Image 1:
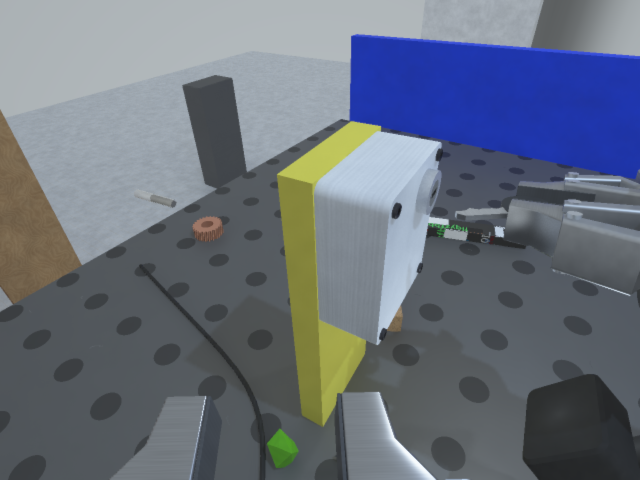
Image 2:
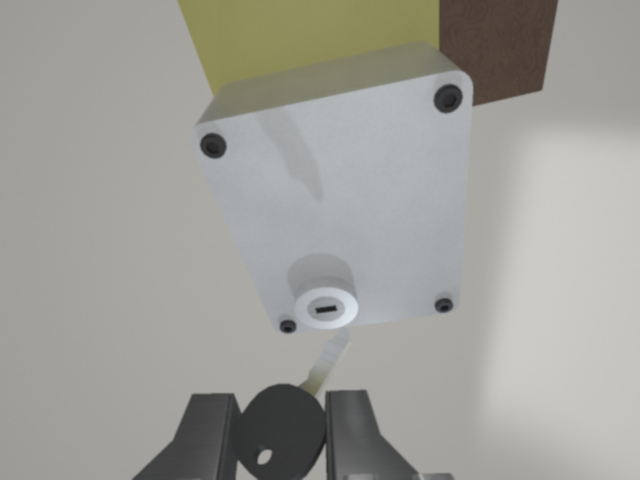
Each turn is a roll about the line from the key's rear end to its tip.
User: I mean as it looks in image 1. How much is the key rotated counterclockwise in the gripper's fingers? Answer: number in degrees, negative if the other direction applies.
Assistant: -11
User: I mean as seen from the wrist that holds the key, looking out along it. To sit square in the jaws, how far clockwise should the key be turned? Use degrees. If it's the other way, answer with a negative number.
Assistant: +11
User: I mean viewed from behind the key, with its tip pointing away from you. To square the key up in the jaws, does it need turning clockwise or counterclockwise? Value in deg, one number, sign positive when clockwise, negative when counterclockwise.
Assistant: +11
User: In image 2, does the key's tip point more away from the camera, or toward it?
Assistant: Away
